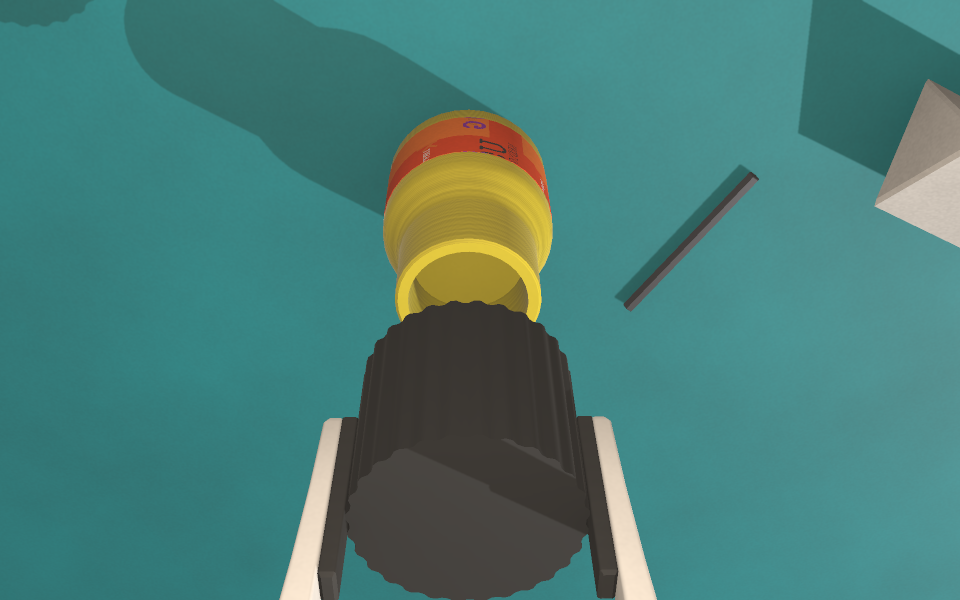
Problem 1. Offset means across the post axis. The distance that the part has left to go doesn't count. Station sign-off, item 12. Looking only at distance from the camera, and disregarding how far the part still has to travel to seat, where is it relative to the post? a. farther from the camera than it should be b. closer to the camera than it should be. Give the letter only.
b

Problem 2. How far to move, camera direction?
0.6 mm away from the camera.
